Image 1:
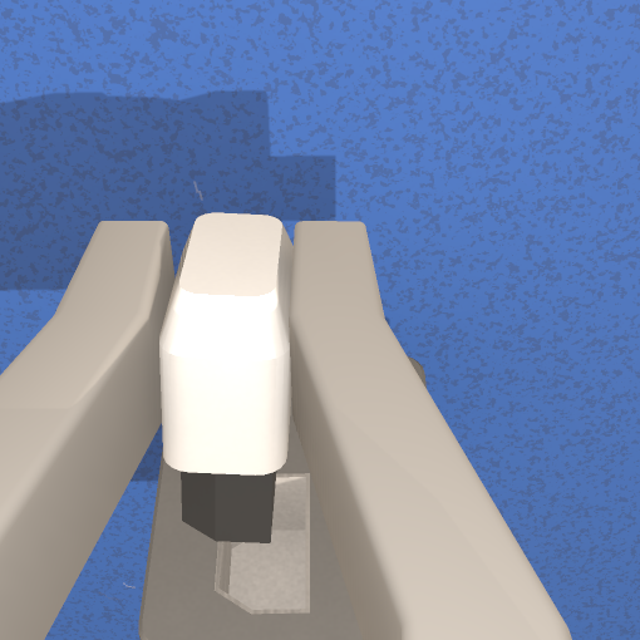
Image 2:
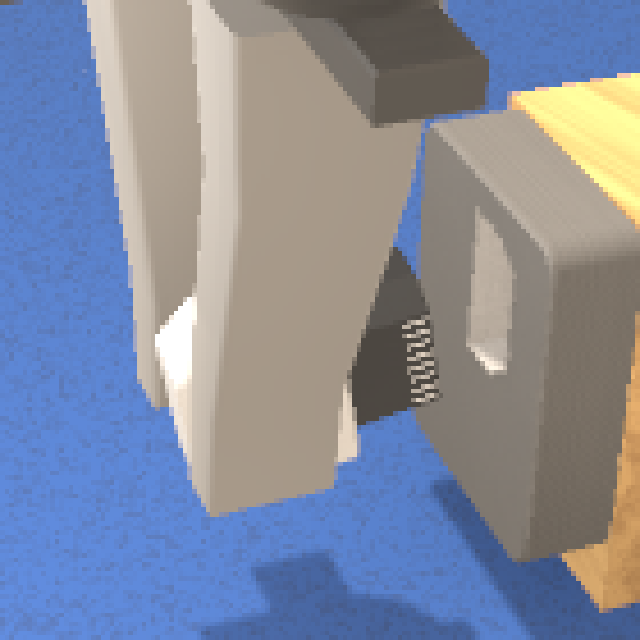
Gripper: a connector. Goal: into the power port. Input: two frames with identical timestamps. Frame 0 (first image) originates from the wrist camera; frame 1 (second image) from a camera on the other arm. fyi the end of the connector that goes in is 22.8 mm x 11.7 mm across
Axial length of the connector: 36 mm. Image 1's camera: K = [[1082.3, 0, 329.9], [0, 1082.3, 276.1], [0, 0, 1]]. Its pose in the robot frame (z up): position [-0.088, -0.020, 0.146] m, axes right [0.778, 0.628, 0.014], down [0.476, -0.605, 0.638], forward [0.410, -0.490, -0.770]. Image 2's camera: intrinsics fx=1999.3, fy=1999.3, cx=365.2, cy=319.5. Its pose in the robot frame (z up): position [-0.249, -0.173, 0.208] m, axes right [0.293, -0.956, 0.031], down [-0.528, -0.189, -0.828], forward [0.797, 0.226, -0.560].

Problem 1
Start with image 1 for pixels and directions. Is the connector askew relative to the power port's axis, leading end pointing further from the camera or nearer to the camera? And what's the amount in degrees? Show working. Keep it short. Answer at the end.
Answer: Leading end at (232, 483)
30 mm back along its center line: (233, 295)
If it were straight, that would be at (216, 320)
The difference has a component of 26.9 px further from the camera
At about 5.43 px/mm, that's 26.9 / 5.43 = 5.0 mm
Its rear end leans asin(5.0 / 30) = 10° that way, so its leading end points nearer to the camera
=> Nearer, 10°
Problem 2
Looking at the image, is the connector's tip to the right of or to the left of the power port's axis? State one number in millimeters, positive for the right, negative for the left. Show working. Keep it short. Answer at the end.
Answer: Leading end at (232, 483), power port at (264, 539)
Gap along the axis ≈ 12.7 mm
Pushed straight in, it lands at (238, 540)
Its miss has a component of 25.9 px to the left
Scale that way ≈ 6.97 px/mm
Offset = 25.9 / 6.97 = 3.7 mm
=> -3.7
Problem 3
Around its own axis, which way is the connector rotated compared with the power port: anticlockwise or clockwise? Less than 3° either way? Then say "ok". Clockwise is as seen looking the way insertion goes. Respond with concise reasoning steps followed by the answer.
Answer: Across its leading end, its midline runs from (189, 482) to (275, 485)
Matched to the power port, that would run from (189, 482) to (275, 484)
So it's rolled about 2° clockwise
=> ok
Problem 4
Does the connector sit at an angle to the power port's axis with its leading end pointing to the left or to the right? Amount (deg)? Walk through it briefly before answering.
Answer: Leading end at (232, 483)
30 mm back along its center line: (233, 295)
If it were straight, that would be at (216, 320)
The difference has a component of 19.0 px to the right
At about 8.31 px/mm, that's 19.0 / 8.31 = 2.3 mm
Its rear end leans asin(2.3 / 30) = 4° that way, so its leading end points to the left
=> Left, 4°
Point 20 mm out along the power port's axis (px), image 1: (257, 447)
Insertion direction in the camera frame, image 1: [0.01, 0.77, 0.64]
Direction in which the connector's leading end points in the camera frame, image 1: [-0.05, 0.87, 0.49]
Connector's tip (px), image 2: (420, 331)
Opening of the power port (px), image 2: (491, 301)
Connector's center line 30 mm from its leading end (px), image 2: (217, 397)
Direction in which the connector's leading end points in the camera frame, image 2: [0.94, -0.30, 0.18]
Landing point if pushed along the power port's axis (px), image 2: (502, 314)
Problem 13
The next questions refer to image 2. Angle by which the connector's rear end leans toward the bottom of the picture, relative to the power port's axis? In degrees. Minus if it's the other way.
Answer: 6
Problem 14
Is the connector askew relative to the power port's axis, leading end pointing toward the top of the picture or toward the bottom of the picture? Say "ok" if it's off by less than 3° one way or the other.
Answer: Up
